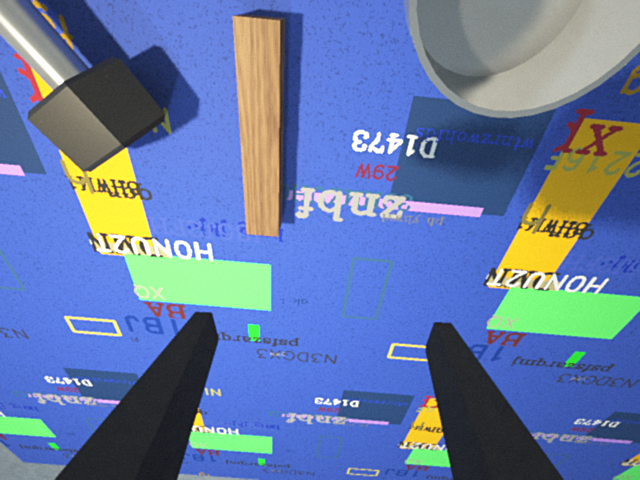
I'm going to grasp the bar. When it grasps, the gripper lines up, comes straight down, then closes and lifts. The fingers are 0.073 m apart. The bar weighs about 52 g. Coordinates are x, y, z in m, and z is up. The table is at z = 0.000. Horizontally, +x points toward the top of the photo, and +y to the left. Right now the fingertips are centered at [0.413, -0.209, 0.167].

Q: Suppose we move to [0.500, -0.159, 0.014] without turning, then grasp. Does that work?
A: Yes.

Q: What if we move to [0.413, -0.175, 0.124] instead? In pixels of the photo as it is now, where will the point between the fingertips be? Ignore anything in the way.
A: [250, 249]

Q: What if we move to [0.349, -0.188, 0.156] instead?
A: [279, 394]

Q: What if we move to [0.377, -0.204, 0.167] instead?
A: [308, 386]

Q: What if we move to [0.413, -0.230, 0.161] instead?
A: [382, 318]
